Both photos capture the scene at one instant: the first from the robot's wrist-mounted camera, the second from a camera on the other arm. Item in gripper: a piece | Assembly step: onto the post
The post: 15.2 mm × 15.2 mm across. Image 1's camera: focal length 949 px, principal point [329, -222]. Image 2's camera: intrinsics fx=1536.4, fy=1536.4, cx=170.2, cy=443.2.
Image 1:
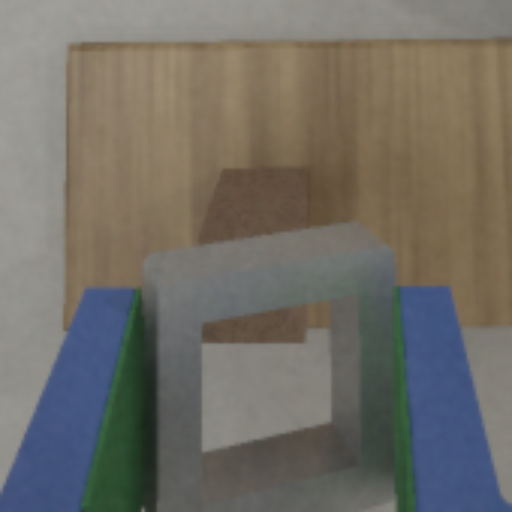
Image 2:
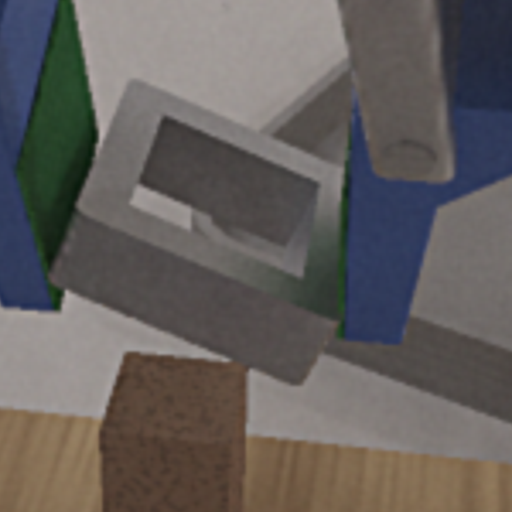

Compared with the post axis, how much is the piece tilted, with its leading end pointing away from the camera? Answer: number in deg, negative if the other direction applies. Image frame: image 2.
3

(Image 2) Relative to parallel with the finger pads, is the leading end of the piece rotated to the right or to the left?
Left

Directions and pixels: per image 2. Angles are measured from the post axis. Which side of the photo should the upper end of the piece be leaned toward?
The left.

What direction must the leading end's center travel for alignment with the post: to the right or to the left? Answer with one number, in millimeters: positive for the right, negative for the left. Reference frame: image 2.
-2.4
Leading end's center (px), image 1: [258, 357]
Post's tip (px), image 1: [252, 287]
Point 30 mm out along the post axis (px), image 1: [229, 408]
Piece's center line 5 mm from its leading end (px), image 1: [271, 376]
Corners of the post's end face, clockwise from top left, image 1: [199, 233], [304, 232], [305, 342], [199, 344]
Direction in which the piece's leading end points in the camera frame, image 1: [-0.36, 0.10, 0.93]
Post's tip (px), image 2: [175, 396]
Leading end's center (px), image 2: [196, 261]
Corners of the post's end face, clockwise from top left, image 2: [124, 350], [248, 363], [230, 445], [98, 431]
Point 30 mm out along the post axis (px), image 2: [174, 175]
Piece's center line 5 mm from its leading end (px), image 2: [213, 226]
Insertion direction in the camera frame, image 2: [0.01, 0.75, 0.66]
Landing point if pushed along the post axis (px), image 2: [196, 398]
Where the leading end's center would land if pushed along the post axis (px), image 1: [269, 286]

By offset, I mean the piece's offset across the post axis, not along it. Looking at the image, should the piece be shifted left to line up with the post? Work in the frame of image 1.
Yes
